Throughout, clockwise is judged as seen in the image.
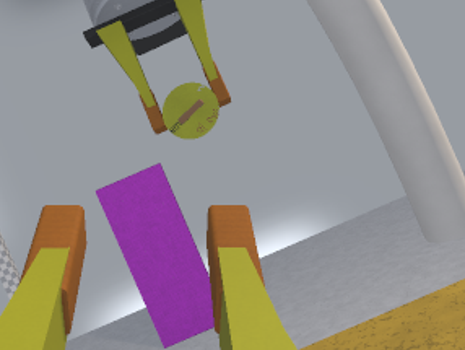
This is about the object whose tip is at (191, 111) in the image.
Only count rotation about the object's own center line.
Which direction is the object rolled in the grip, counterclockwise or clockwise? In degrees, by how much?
counterclockwise, 20°
